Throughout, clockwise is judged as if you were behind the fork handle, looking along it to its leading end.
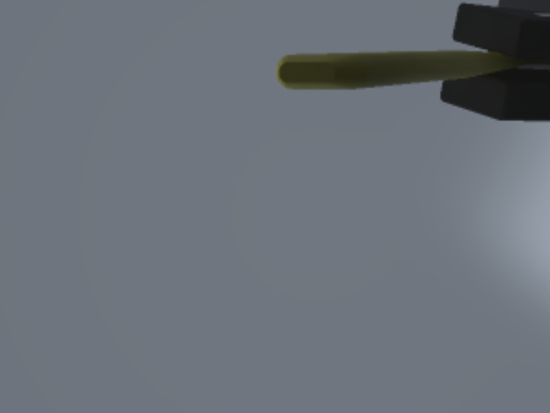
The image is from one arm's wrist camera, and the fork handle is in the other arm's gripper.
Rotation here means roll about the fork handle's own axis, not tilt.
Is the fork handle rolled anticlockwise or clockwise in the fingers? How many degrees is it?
13° clockwise

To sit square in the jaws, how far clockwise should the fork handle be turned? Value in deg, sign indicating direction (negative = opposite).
-13
